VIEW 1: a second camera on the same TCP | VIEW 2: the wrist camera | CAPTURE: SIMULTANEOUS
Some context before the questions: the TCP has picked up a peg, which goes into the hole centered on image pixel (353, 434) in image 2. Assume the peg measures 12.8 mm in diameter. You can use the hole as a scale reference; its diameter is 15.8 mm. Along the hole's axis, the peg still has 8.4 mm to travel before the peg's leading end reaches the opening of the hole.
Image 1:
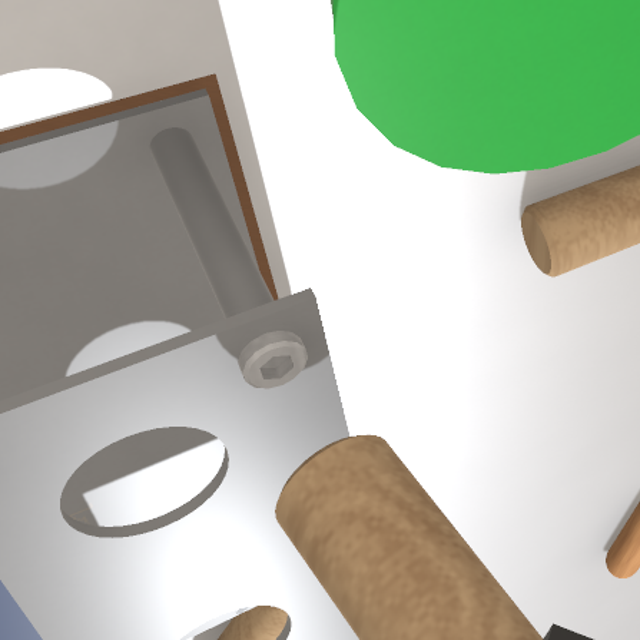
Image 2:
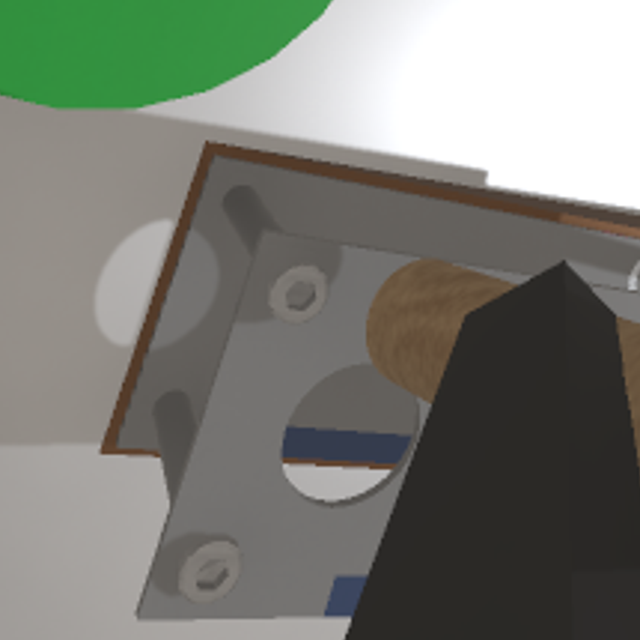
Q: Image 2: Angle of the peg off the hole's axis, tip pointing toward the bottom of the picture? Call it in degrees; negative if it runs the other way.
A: +8
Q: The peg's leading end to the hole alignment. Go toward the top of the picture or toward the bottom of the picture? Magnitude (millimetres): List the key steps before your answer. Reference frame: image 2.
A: Tip at (418, 319), hole at (353, 434)
Gap along the axis ≈ 8.4 mm
Pushed straight in, it lands at (394, 293)
Its miss has a component of 132.1 px toward the top of the picture
Scale that way ≈ 8.77 px/mm
Offset = 132.1 / 8.77 = 15.1 mm
=> Down, 15.1 mm
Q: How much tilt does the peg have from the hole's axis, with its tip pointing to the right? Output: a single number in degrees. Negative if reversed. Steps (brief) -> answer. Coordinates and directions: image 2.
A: Tip at (418, 319)
10 mm back along its center line: (462, 339)
If it were straight, that would be at (450, 356)
The difference has a component of 12.9 px to the right
At about 9.71 px/mm, that's 12.9 / 9.71 = 1.3 mm
Its rear end leans asin(1.3 / 10) = 7° that way, so its tip points to the left
=> -7
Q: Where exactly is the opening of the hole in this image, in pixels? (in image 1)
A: (147, 483)
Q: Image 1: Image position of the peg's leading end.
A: (329, 476)
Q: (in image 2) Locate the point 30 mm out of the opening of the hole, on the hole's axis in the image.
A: (444, 594)
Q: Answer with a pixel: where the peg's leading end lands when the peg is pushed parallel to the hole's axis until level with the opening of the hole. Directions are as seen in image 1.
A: (302, 417)
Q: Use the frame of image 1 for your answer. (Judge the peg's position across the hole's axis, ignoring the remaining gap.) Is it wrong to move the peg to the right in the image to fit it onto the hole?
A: Yes
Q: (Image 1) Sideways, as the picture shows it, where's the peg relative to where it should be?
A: Too far right
